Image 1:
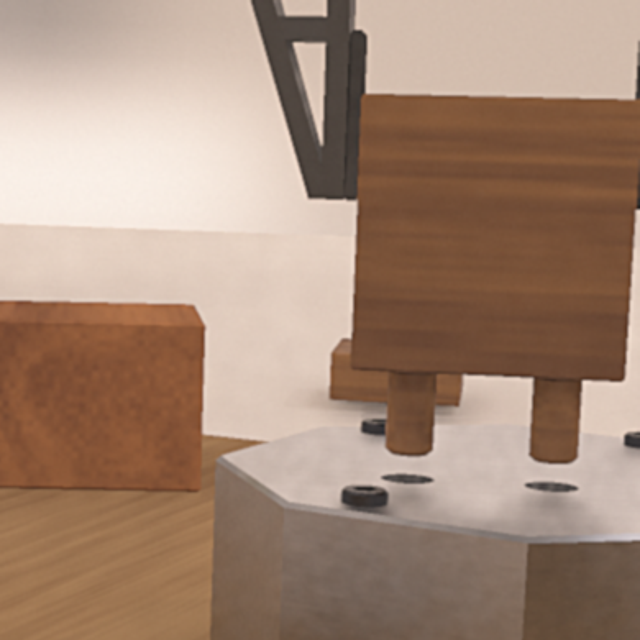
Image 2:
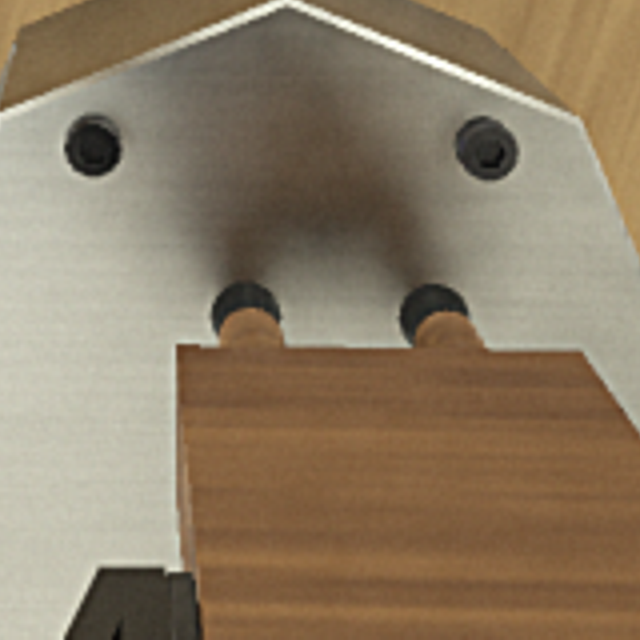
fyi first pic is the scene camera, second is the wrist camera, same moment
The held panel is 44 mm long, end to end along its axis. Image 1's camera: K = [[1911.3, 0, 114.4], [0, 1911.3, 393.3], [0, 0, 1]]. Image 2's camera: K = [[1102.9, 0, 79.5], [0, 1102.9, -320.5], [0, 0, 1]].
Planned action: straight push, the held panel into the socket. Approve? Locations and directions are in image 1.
Yes. It's lined up and straight, so guide it straight in.
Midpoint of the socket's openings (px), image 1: (479, 482)
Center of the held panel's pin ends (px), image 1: (480, 457)
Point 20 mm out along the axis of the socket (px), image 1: (487, 320)
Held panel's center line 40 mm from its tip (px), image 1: (498, 126)
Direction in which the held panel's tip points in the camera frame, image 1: [-0.02, 0.99, 0.15]
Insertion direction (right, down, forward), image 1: [-0.02, 0.99, 0.15]
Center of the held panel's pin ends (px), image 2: (347, 338)
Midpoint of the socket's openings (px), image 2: (339, 318)
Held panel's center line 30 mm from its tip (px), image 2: (450, 623)
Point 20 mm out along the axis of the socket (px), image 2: (396, 472)
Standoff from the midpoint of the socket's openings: 3.2 mm
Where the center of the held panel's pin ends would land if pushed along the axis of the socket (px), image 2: (339, 318)
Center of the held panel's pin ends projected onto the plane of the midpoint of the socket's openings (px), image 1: (479, 482)
